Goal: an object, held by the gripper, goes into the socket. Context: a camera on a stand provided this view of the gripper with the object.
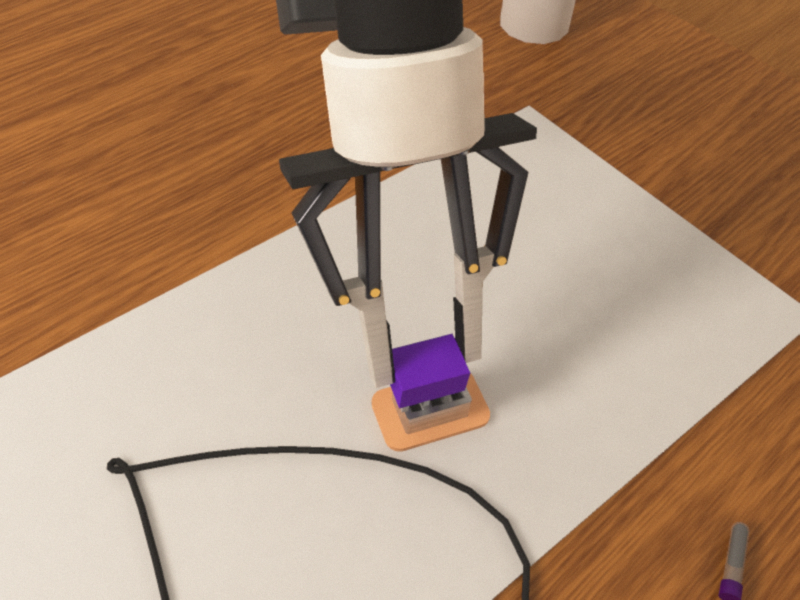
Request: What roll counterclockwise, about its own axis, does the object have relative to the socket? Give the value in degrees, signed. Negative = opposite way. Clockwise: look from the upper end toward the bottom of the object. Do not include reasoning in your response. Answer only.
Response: 0
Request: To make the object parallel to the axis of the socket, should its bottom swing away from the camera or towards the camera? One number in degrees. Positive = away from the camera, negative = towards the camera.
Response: -3
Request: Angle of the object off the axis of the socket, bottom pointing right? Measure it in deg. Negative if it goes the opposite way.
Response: -3
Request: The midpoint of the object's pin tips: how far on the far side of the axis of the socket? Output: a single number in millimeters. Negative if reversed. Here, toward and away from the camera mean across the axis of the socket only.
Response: -3.4
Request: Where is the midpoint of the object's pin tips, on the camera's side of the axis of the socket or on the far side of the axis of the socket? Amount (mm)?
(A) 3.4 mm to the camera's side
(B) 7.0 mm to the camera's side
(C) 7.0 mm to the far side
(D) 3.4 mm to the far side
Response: A
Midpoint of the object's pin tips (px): (420, 393)
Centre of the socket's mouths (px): (432, 391)
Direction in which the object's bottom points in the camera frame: [-0.09, 0.58, 0.81]
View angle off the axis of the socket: 32 degrees
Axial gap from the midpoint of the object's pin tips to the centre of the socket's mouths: 1.0 mm
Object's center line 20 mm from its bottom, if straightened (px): (423, 373)
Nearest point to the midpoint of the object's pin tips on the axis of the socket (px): (432, 390)
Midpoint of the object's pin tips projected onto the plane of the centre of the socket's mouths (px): (420, 394)
